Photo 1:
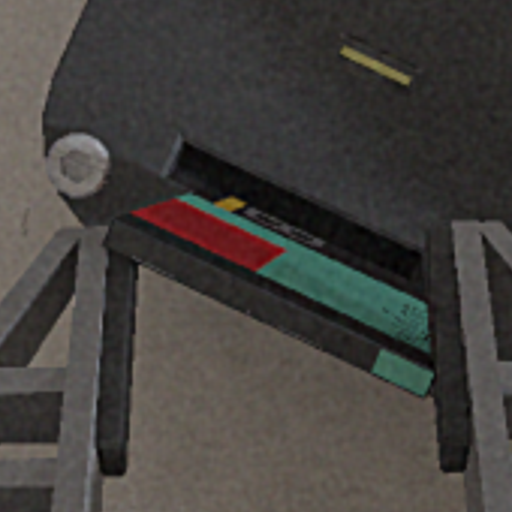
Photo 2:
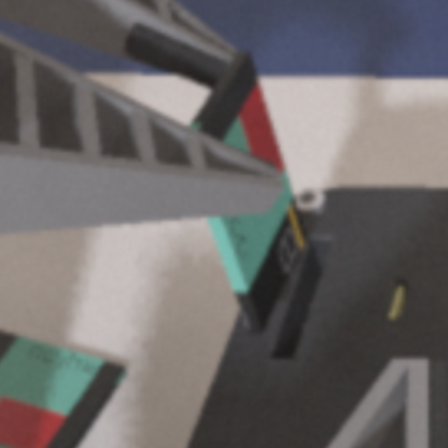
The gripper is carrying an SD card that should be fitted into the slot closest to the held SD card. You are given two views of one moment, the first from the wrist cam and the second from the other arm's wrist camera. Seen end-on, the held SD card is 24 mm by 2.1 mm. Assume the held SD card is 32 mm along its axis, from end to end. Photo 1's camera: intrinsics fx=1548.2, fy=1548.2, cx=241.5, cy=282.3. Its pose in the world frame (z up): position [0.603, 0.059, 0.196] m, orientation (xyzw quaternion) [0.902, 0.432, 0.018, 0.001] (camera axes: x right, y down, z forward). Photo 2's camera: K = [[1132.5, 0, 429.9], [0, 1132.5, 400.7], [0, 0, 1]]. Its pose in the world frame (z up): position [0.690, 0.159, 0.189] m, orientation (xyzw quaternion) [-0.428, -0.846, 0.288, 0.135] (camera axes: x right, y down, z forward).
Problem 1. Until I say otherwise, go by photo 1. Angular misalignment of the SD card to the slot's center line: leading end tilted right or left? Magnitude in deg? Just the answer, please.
9° right

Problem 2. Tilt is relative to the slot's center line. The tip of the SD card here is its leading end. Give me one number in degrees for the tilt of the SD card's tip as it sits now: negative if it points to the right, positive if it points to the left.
-9°

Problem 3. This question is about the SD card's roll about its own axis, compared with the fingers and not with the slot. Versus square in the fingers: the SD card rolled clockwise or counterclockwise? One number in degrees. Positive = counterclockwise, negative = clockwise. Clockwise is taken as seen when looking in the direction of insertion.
-25

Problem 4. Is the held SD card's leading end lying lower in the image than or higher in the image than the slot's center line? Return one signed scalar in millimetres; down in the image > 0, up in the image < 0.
3

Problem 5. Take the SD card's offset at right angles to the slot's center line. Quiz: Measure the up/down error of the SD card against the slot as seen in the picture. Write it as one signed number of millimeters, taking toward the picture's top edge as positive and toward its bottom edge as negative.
-3 mm
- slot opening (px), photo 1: [302, 220]
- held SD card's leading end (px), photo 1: [329, 255]
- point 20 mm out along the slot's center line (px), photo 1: [306, 243]
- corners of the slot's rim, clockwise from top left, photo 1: [182, 140], [439, 262], [421, 298], [165, 177]
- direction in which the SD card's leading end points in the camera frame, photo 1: [0.19, -0.13, 0.97]
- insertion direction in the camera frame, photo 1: [0.02, -0.13, 0.99]
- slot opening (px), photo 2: [302, 294]
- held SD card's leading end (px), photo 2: [279, 284]
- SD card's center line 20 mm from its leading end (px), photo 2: [241, 170]
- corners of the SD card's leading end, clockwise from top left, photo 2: [294, 238], [307, 237], [263, 335], [249, 335]
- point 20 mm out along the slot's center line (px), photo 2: [270, 198]
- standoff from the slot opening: 6 mm
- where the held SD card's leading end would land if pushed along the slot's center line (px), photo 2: [288, 309]
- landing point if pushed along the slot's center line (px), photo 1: [327, 248]

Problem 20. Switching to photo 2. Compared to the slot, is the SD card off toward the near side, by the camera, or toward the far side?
Toward the near side, 2 mm.

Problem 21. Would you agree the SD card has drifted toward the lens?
Yes
